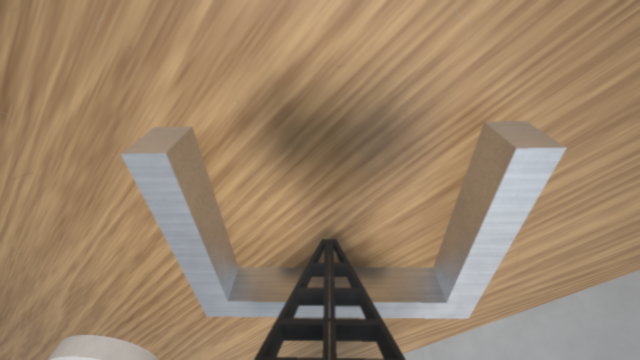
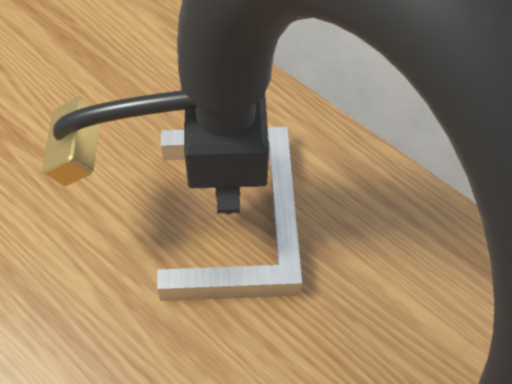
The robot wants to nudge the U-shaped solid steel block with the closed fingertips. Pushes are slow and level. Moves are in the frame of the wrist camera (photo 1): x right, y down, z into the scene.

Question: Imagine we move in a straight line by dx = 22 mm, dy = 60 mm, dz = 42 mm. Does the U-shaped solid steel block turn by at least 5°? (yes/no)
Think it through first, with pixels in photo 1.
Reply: The push goes from [328, 241] to [359, 315].
In photo 1, it goes mostly down.
The center of mass is at [335, 259].
The push's line passes through the center of mass.
Pushing down, through the center of mass, slides it with almost no turn.
Answer: no

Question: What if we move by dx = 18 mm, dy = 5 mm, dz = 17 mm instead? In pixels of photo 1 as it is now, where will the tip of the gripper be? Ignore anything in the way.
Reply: [359, 244]
